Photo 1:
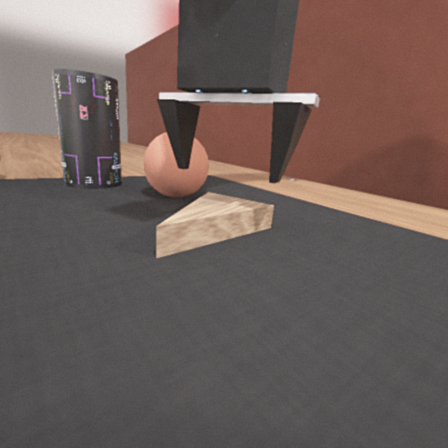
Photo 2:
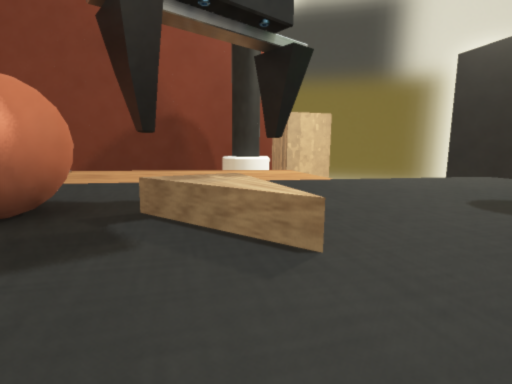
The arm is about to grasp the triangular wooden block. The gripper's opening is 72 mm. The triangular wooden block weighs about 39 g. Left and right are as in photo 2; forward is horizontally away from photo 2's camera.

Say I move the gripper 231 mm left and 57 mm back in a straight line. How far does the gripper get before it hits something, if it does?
About 58 mm
